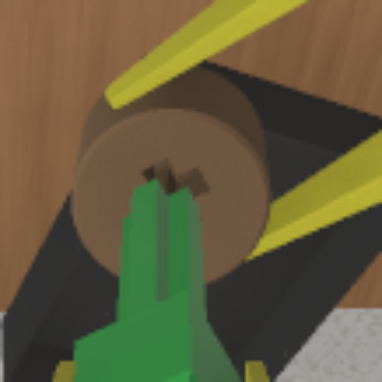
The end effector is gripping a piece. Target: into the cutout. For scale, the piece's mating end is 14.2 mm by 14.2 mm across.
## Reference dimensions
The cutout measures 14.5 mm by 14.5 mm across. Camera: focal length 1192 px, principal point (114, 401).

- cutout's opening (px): (171, 195)
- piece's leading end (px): (161, 213)
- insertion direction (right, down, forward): [0.05, -0.58, 0.81]
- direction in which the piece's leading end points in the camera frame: [0.03, -0.55, 0.83]
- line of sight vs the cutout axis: 26 deg
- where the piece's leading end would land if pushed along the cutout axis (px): (162, 201)
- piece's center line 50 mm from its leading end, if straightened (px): (155, 352)
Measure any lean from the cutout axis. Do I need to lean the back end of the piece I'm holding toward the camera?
No.
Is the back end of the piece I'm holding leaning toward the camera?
Yes.
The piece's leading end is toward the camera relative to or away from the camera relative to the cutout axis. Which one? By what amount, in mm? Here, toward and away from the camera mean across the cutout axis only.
away, 1.4 mm
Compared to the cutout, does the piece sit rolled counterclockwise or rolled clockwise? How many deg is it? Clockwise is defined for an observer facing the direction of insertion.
clockwise, 1 deg
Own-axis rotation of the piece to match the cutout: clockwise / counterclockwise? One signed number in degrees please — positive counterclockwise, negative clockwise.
1
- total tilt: 2 deg
